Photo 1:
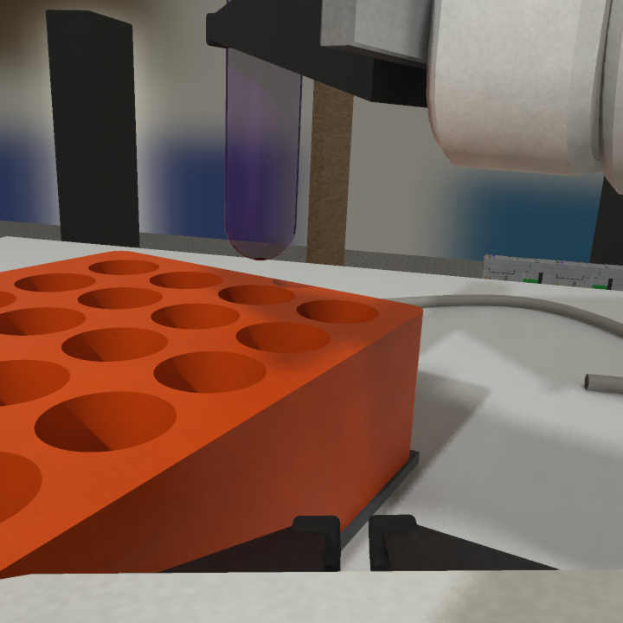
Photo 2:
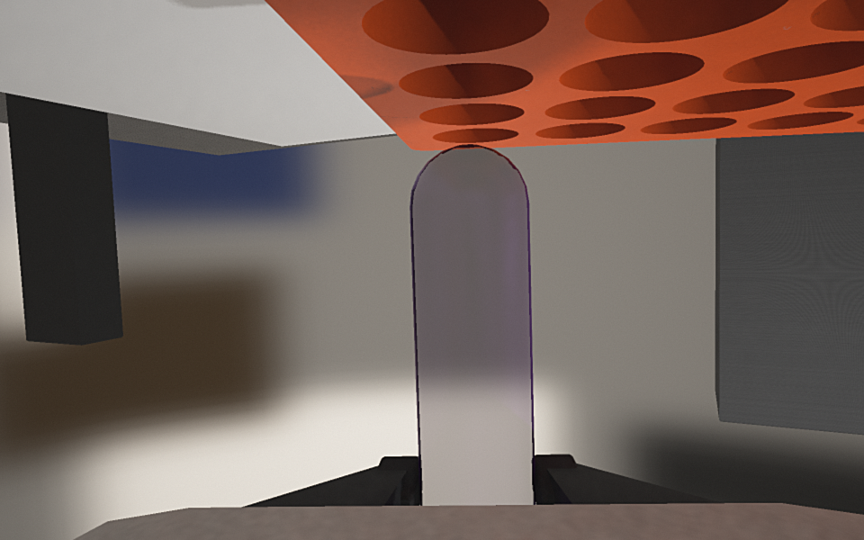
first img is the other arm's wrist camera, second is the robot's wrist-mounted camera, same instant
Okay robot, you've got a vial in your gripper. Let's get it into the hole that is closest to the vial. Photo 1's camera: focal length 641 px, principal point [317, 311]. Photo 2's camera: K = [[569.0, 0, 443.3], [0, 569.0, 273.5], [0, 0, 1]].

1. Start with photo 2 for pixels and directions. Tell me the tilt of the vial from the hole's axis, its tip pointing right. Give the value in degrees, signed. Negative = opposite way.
0
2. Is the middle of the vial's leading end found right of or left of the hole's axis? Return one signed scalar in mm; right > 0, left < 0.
0.0
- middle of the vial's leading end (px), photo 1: [259, 259]
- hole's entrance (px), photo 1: [256, 294]
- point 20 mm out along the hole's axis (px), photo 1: [258, 229]
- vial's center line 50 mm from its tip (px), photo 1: [264, 82]
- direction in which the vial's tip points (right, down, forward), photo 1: [-0.05, 0.96, 0.29]
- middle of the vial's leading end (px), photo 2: [467, 146]
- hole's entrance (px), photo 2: [465, 82]
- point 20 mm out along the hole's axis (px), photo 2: [468, 197]
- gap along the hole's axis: 11.1 mm
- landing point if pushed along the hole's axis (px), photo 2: [465, 81]
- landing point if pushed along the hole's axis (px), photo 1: [259, 294]
